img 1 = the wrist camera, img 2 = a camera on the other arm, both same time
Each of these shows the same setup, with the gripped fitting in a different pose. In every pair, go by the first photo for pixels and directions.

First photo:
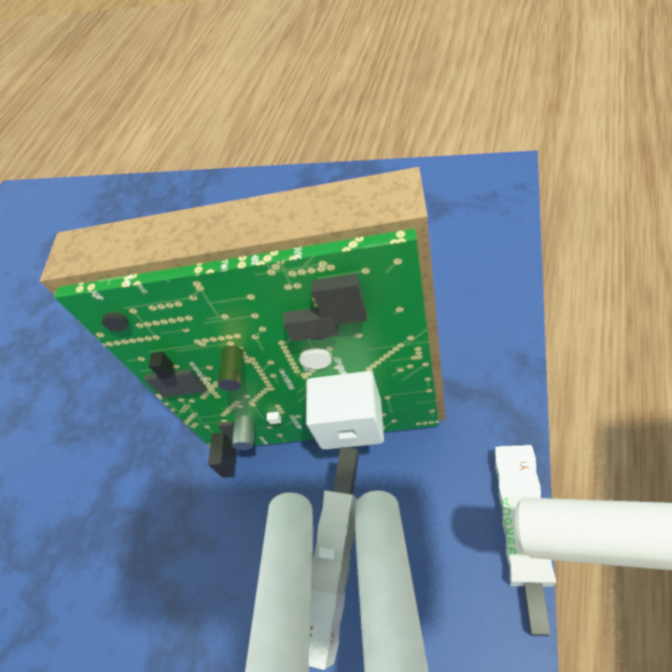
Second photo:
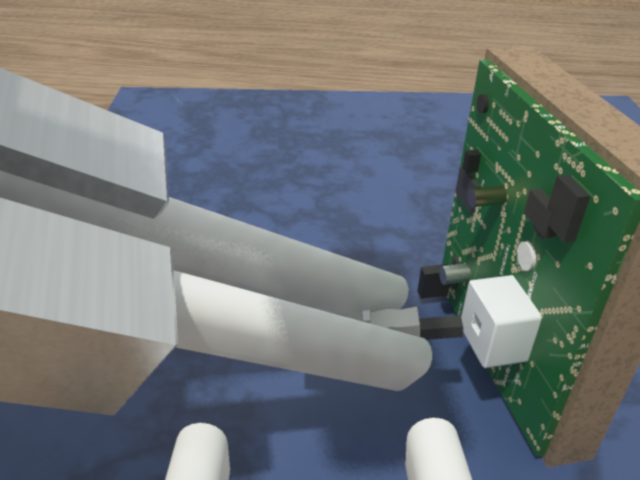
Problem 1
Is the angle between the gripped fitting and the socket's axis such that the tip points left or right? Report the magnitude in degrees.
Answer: 12 deg right
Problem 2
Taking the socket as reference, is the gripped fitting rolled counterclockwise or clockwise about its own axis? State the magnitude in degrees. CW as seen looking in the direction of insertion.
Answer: 1 deg clockwise
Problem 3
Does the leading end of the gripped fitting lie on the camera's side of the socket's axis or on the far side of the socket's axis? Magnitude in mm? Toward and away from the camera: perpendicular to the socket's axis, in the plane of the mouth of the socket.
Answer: 1 mm to the camera's side
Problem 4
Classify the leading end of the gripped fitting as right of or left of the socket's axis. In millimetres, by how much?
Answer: 1 mm right
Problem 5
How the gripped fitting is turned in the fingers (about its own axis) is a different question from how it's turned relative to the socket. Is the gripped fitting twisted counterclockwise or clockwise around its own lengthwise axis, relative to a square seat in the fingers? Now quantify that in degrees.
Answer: 12 deg counterclockwise
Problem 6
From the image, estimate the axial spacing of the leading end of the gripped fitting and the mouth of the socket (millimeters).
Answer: 4

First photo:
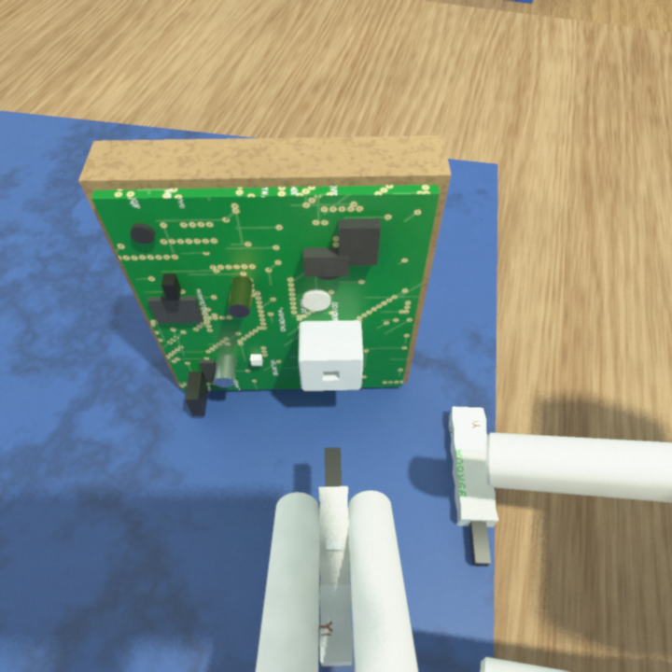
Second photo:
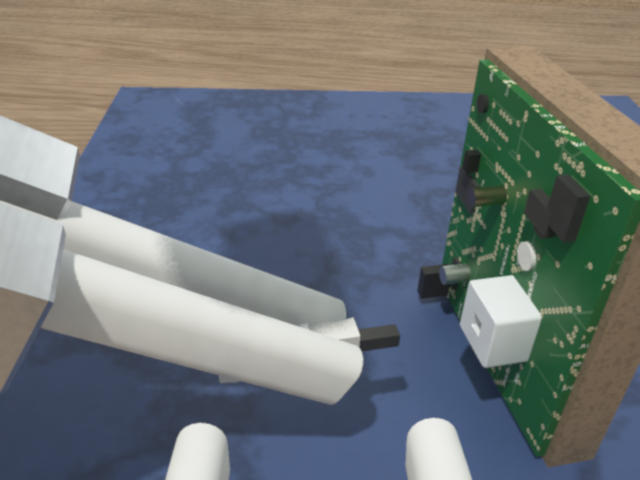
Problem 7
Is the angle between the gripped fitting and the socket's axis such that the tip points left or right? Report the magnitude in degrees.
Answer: 0 deg
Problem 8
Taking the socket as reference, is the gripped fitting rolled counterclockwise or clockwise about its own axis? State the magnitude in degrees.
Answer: 0 deg
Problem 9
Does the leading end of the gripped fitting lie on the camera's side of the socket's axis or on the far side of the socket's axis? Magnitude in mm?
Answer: 0 mm
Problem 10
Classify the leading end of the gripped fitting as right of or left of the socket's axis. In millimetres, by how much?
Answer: 0 mm
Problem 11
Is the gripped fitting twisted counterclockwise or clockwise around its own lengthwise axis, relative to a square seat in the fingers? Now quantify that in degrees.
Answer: 0 deg
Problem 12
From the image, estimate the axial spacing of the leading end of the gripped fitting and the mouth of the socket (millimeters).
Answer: 19

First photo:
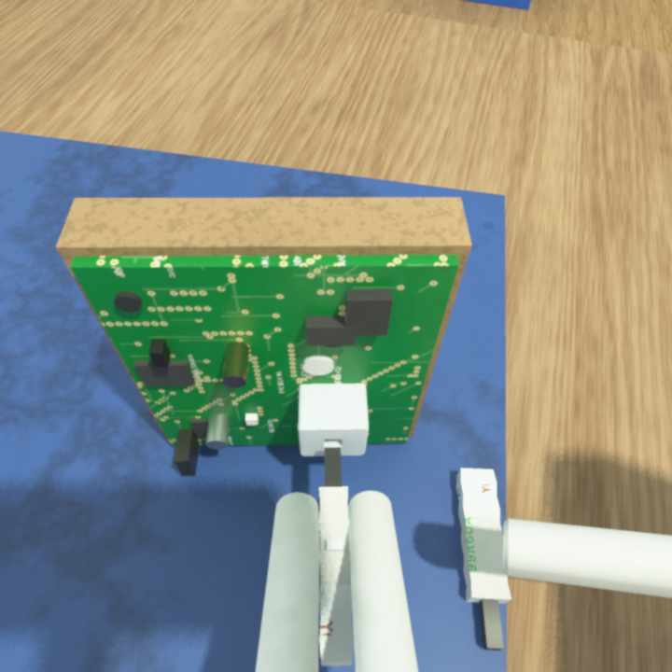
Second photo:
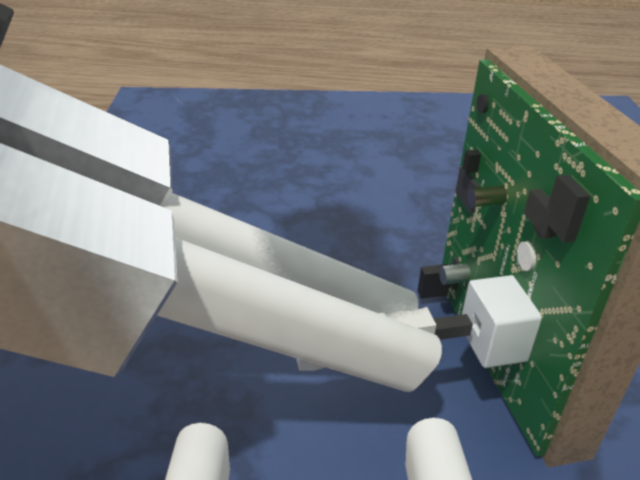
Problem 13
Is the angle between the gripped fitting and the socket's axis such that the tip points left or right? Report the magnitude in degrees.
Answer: 0 deg
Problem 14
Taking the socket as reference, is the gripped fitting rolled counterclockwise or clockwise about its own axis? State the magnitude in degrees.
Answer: 0 deg
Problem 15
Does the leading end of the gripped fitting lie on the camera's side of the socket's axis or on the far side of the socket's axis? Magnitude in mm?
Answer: 0 mm
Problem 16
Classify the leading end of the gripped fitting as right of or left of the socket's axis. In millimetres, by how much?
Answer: 0 mm
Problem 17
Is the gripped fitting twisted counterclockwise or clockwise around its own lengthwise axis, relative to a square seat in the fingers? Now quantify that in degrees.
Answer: 1 deg clockwise
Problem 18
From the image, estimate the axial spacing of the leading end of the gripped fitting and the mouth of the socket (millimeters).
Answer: 2

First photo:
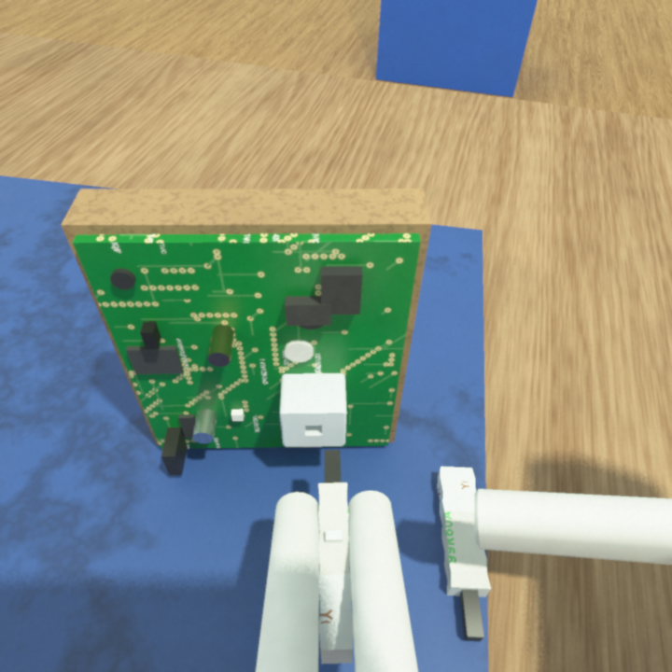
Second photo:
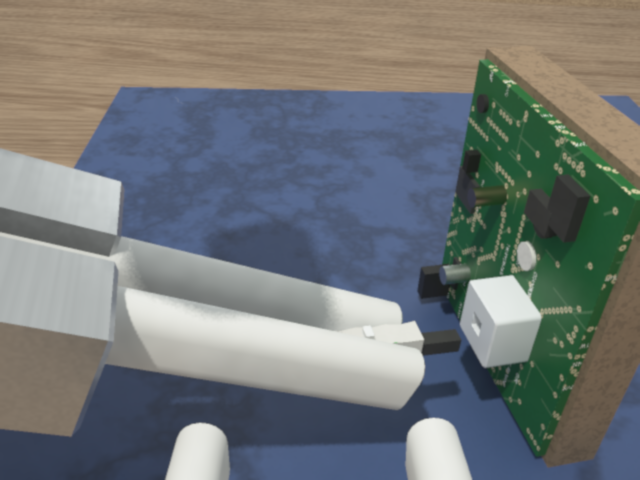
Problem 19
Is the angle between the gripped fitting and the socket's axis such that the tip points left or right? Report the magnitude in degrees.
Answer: 0 deg
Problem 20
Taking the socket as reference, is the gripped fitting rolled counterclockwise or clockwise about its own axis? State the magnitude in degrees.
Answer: 1 deg counterclockwise
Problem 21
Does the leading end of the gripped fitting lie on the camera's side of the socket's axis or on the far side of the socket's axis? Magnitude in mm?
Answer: 0 mm
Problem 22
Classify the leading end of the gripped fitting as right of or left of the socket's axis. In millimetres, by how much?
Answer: 4 mm right
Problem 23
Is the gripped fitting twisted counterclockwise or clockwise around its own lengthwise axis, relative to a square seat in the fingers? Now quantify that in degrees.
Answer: 0 deg
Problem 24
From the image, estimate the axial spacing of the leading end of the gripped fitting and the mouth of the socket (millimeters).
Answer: 7

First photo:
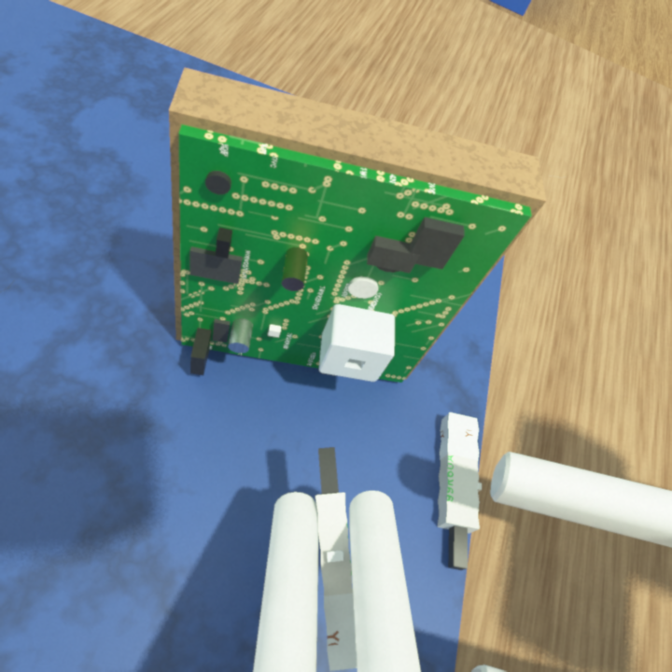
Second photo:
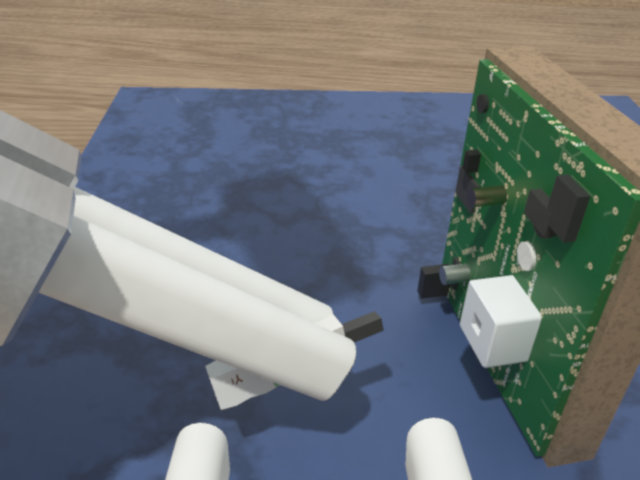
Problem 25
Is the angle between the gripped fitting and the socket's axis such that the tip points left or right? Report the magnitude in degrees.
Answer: 9 deg left
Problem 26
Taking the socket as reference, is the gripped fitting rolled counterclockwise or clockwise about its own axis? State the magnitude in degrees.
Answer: 14 deg counterclockwise
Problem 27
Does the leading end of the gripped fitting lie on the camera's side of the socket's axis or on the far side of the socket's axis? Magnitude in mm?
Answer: 1 mm to the camera's side
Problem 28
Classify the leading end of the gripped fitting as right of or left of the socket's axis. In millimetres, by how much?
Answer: 5 mm left
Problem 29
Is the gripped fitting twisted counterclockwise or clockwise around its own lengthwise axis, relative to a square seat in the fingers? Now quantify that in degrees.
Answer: 0 deg
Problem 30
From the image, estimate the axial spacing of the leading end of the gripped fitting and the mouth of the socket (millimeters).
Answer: 22
